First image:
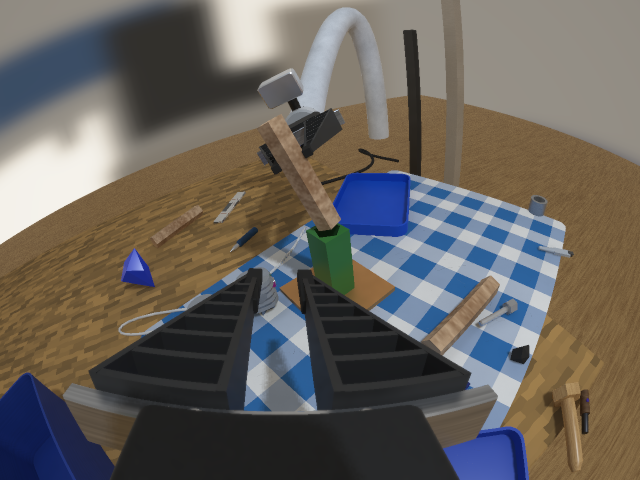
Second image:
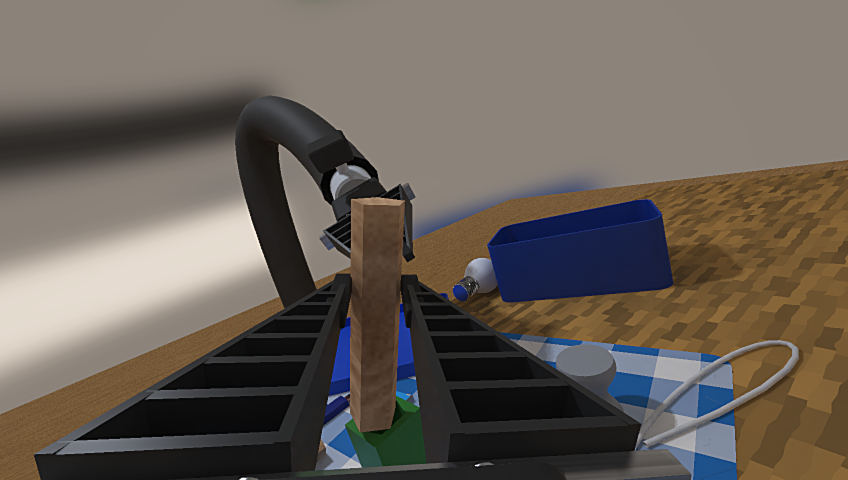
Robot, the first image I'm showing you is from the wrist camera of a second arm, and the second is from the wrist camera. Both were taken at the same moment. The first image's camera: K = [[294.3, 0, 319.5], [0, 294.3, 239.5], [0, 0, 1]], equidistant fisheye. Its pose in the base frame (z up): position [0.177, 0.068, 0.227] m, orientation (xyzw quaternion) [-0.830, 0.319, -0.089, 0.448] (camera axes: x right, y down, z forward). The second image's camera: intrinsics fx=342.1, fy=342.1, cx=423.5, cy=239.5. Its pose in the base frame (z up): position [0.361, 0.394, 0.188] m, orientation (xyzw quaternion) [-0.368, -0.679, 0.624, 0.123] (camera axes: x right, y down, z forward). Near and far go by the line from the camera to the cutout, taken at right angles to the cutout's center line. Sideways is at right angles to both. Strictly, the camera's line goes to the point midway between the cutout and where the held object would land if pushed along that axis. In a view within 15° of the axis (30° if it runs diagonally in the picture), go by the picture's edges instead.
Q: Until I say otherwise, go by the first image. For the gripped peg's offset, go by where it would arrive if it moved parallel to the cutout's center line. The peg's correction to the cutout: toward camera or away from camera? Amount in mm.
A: Toward camera, 3.1 mm.
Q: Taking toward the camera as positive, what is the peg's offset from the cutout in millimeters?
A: -3.1 mm
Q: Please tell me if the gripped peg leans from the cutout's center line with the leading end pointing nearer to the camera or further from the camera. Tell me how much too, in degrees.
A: 6° nearer
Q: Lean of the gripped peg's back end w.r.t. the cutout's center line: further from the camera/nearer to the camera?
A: Further
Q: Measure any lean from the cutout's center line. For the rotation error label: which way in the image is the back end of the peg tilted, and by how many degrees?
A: Left, 20°
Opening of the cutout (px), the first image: (327, 230)
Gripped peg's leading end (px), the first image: (329, 223)
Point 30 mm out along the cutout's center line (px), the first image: (322, 200)
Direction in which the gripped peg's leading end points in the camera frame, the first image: [0.47, 0.76, 0.45]
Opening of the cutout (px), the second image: (381, 416)
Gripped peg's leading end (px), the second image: (373, 415)
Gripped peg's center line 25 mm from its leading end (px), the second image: (374, 370)
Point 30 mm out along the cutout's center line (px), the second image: (362, 363)
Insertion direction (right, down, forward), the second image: [0.29, 0.94, 0.19]
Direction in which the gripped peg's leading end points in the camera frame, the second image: [-0.06, 0.97, 0.25]
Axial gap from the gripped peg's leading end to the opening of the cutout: 4.3 mm
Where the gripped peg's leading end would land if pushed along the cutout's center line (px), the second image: (376, 422)
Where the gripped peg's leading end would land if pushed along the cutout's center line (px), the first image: (330, 227)
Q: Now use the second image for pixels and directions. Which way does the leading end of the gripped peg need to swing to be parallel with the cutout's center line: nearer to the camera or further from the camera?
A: Nearer
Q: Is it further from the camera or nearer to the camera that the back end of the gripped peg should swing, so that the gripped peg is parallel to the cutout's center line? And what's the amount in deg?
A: 10° further
